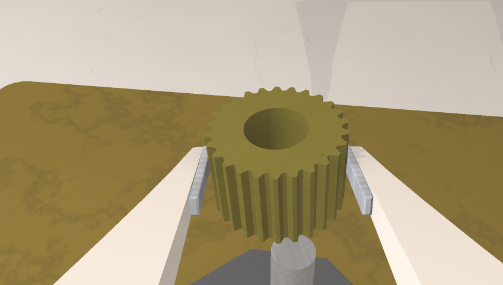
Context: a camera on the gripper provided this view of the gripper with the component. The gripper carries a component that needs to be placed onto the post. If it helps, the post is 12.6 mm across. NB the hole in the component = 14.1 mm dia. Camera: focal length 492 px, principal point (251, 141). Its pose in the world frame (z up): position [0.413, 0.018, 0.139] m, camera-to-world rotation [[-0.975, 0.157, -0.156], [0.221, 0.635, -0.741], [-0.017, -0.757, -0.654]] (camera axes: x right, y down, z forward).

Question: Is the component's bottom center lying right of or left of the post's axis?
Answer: Left
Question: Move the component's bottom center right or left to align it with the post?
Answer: Right
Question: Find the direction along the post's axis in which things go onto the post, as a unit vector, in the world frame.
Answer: [0.00, 0.00, -1.00]
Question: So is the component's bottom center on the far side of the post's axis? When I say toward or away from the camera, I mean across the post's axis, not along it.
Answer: No
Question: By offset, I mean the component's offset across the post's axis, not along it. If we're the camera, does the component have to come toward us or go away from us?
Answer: away from us
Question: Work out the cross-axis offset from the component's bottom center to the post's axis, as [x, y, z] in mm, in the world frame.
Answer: [-5.2, -1.6, 0.0]
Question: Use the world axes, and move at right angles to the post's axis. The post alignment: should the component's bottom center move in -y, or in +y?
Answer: -y
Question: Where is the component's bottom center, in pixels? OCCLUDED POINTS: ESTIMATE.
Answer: (278, 191)
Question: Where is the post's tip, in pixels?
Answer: (293, 250)
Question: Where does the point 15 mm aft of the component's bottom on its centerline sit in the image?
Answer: (276, 144)
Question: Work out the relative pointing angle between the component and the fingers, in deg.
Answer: 70°
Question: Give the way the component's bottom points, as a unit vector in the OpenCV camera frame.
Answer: [0.06, 0.76, 0.65]
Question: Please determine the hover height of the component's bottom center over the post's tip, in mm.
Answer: 26.9 mm
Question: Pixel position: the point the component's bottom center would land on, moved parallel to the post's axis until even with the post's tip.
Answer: (277, 259)
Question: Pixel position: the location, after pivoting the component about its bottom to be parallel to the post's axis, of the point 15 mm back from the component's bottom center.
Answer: (280, 144)
